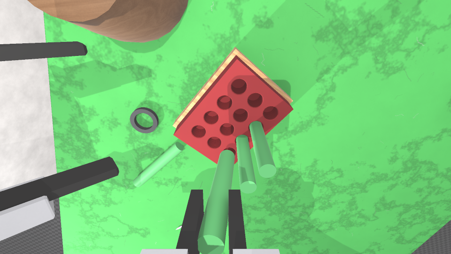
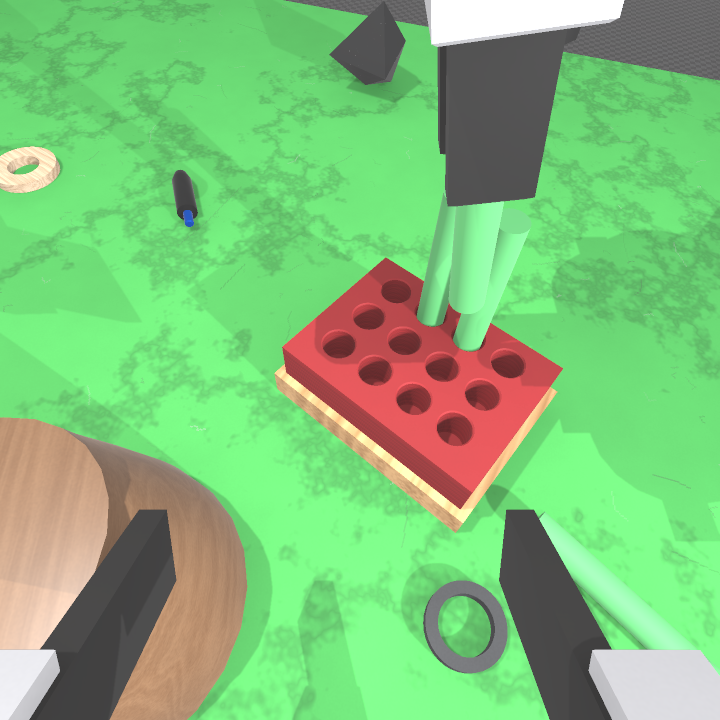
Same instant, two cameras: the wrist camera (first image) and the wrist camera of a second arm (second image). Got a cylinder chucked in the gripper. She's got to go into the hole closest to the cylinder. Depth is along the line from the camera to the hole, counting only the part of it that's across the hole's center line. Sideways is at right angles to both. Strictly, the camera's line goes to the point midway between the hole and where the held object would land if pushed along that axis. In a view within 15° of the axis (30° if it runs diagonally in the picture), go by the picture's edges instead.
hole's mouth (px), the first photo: (227, 129)
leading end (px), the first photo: (227, 156)
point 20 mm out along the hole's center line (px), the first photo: (227, 139)
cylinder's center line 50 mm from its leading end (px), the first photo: (220, 194)
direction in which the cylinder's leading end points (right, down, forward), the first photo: [0.09, -0.33, 0.94]
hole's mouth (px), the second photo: (442, 366)
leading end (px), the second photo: (466, 298)
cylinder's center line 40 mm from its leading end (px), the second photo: (477, 220)
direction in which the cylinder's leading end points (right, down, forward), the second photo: [0.11, 0.46, 0.88]
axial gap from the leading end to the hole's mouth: 46.0 mm
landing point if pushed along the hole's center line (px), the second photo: (443, 367)
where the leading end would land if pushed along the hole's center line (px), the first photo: (226, 130)
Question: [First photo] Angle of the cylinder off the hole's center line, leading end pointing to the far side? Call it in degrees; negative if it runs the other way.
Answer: +8.7
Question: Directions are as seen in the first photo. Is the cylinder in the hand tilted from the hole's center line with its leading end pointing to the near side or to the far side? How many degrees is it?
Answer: far side, 8.7°
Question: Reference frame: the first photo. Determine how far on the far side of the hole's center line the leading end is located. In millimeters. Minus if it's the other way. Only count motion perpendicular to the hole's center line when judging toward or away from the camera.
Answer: +0.7
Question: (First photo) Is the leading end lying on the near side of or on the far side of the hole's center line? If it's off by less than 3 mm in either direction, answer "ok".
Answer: ok
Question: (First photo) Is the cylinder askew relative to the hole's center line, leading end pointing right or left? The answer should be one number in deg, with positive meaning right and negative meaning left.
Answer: +5.3
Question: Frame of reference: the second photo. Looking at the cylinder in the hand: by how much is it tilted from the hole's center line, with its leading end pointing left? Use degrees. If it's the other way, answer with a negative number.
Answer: -6.2
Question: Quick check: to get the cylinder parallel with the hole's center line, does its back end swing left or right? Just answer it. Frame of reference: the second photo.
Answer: right
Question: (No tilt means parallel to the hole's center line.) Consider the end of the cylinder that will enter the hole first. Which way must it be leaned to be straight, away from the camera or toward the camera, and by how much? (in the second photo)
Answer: Toward the camera, 8.1°
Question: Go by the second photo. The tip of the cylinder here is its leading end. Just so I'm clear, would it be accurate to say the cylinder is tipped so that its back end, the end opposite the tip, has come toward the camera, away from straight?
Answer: Yes
